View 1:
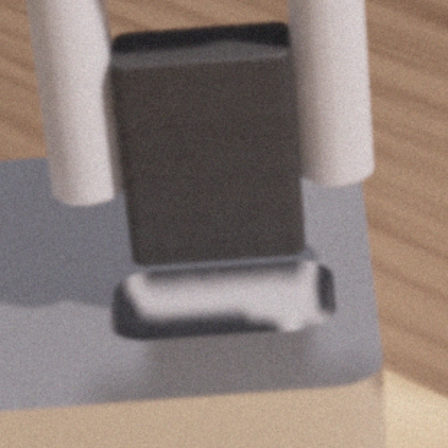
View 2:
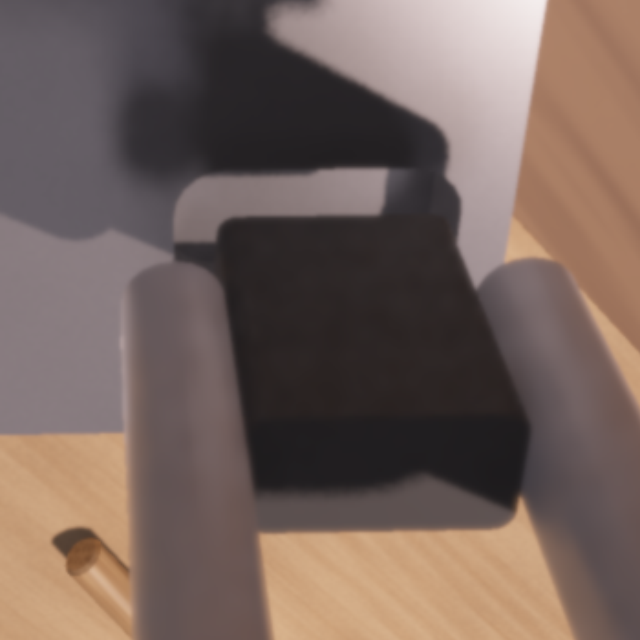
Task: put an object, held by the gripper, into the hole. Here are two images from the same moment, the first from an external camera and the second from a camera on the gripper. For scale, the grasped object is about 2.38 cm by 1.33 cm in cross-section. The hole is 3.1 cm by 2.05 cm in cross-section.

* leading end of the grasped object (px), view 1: [219, 240]
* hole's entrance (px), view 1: [223, 299]
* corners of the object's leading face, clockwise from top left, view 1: [136, 225], [304, 213], [306, 255], [131, 268]
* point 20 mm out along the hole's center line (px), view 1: [209, 167]
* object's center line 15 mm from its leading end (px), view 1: [209, 141]
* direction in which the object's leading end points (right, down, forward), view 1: [0.07, 0.90, 0.44]
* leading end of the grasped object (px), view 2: [329, 266]
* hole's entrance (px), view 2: [315, 249]
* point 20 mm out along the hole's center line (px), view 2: [346, 373]
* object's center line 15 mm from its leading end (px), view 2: [355, 364]
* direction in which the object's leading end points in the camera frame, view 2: [-0.02, -0.45, 0.89]
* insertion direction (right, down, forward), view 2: [-0.02, -0.45, 0.89]
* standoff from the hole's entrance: 7.5 mm
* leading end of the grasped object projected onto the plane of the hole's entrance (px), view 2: [318, 224]
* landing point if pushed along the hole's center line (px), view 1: [224, 288]
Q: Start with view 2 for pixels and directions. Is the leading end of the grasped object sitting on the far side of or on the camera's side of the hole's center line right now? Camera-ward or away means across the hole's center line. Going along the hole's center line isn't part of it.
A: camera's side
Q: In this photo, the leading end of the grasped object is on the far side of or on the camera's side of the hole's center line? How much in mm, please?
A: 3.1 mm to the camera's side
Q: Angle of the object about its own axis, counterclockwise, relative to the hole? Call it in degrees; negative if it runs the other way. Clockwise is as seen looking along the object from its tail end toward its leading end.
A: 0
